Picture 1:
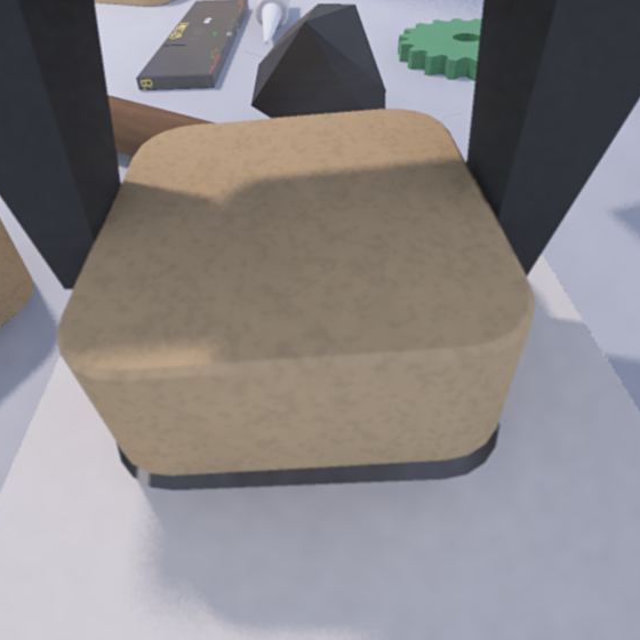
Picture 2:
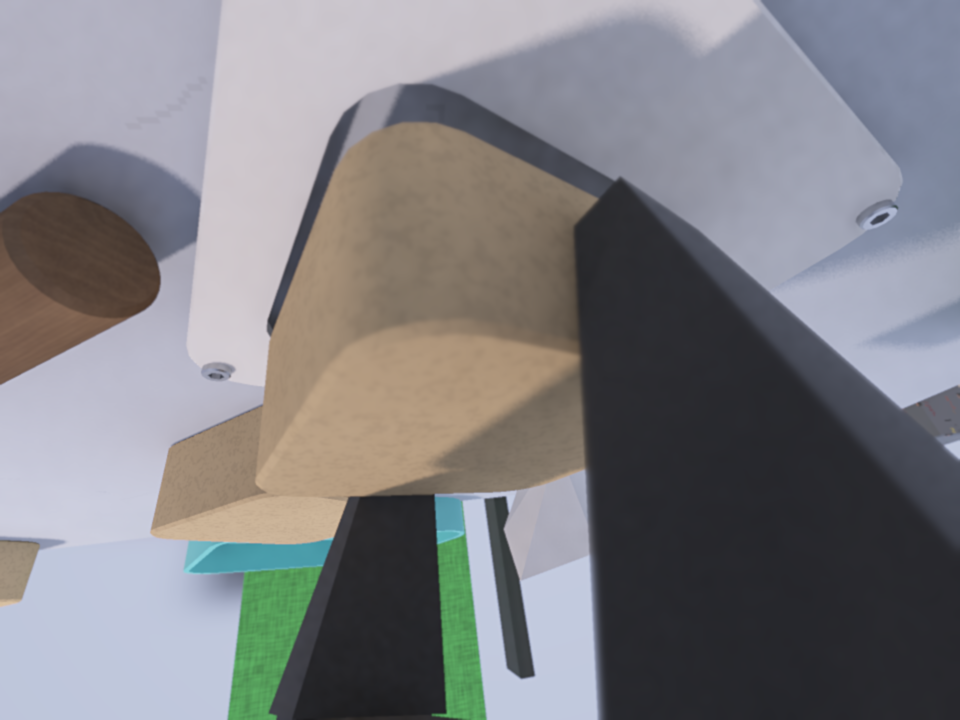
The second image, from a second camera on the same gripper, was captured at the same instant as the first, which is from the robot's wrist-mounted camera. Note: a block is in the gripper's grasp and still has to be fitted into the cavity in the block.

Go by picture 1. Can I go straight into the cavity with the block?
Yes. It's lined up and straight, so slide it straight in.
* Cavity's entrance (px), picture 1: (302, 321)
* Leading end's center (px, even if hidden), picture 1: (302, 310)
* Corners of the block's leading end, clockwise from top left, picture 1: (176, 225), (423, 206), (511, 452), (109, 475)
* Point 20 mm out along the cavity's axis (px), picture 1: (297, 239)
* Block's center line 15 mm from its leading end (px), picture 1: (295, 249)
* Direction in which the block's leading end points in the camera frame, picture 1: [0.08, 0.77, 0.64]
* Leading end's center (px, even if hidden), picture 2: (472, 313)
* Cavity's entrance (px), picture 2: (470, 298)
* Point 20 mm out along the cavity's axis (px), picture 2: (485, 401)
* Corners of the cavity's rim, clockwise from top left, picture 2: (362, 38), (716, 237), (508, 391), (256, 351)
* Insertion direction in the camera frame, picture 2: [-0.13, -0.86, 0.48]
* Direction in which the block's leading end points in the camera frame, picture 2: [-0.14, -0.88, 0.45]
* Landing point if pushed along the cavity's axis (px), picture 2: (469, 298)
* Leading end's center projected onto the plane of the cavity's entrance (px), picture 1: (302, 321)
